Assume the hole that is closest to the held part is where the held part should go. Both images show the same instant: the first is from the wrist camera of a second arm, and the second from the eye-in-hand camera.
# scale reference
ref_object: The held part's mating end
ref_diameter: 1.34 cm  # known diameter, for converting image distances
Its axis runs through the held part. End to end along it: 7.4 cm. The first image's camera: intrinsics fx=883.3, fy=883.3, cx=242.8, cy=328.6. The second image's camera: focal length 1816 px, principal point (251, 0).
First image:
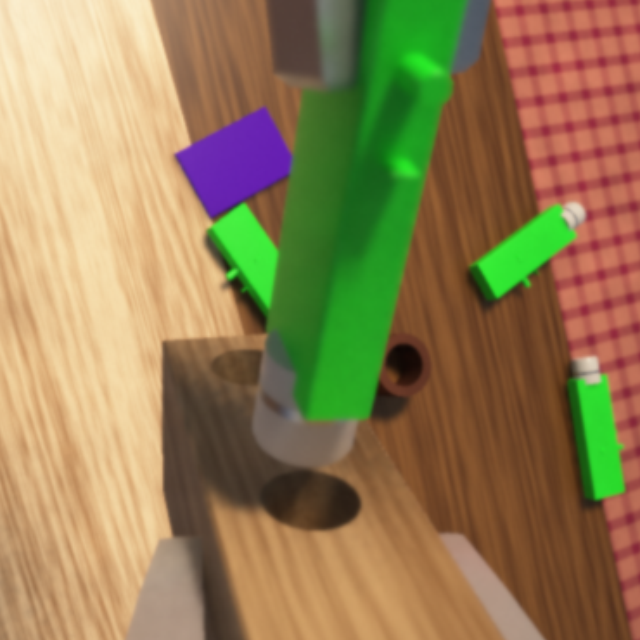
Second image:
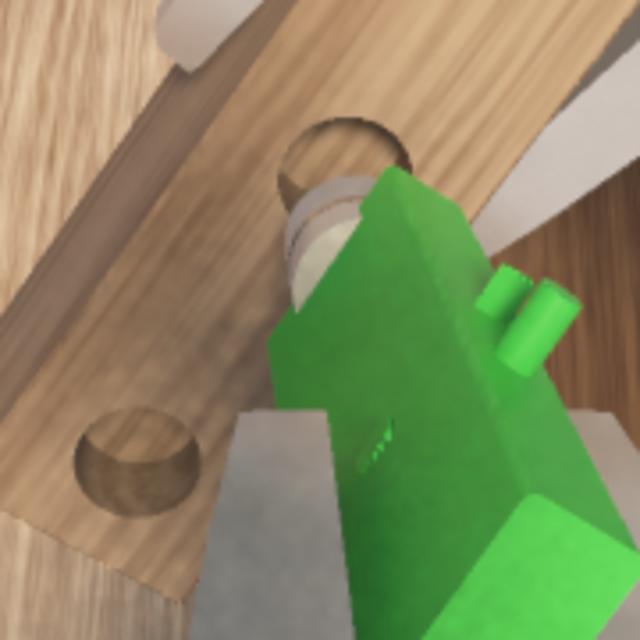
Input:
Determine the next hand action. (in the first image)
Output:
Swing the held part's rear end 5 degrees left and 5 degrees farther from the camera, pivoting on its tip. Shift the held part 1.8 mm right and 1.5 mm closer to the camera. Then slide it straight in.
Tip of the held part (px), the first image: (301, 435)
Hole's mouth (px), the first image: (310, 499)
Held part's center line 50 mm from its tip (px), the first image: (374, 53)
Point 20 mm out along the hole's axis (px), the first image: (321, 367)
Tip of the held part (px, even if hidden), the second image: (352, 240)
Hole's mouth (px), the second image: (345, 179)
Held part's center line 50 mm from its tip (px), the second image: (425, 475)
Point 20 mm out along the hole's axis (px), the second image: (364, 271)
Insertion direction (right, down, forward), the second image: [-0.04, -0.32, 0.95]
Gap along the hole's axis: 8.9 mm
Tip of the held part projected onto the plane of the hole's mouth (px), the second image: (344, 201)
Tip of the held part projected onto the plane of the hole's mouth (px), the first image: (297, 491)

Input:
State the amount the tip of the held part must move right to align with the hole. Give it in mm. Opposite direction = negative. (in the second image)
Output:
0.5

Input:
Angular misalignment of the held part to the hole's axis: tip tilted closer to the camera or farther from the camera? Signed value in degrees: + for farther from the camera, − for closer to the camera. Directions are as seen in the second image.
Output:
7
